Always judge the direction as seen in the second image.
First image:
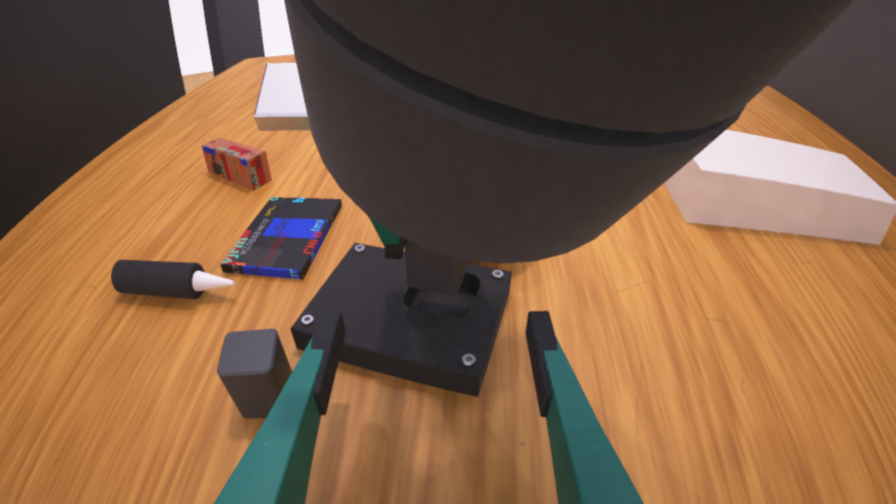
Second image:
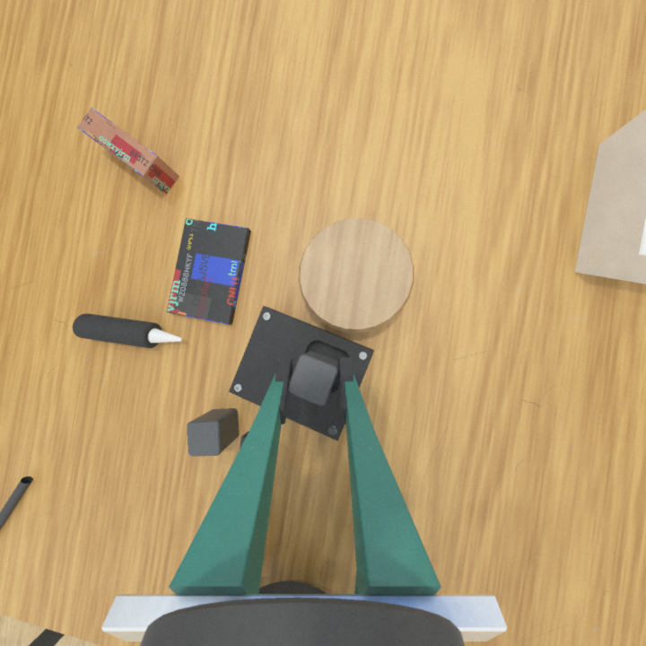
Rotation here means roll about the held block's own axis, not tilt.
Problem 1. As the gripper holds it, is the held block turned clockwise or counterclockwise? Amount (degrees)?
Clockwise, 21°
